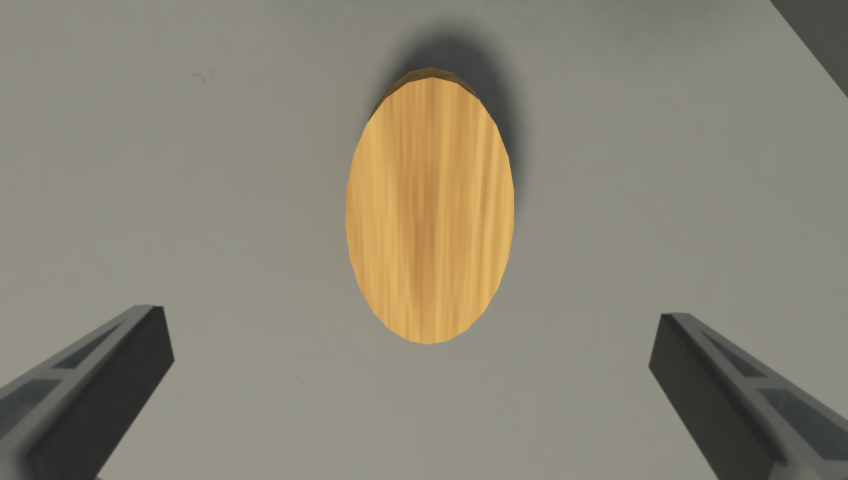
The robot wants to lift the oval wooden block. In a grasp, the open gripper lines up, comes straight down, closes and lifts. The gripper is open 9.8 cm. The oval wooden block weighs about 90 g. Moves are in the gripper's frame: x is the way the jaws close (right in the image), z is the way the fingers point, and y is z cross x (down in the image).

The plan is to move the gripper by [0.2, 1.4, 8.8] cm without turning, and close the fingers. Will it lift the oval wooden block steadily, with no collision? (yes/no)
no

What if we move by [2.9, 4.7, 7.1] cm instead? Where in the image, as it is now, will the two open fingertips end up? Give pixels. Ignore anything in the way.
[359, 329] and [628, 333]

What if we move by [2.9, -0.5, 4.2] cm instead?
[341, 230] and [700, 236]

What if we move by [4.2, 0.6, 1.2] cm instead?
[384, 327] and [810, 333]

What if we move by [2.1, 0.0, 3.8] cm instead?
[310, 252] and [673, 258]
